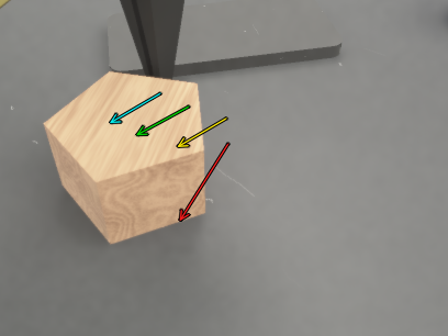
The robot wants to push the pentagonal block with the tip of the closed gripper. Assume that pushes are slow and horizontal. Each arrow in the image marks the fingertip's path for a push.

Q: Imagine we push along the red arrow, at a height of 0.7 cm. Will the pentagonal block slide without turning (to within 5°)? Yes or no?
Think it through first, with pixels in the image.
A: The push goes from (228, 143) to (180, 219).
In the image, it goes mostly down.
The center of mass is at (135, 151). Projected to the push's height, it's at (138, 169).
The push's line passes right of the center of mass.
Pushing down, right of the center of mass, turns it clockwise.
Answer: No
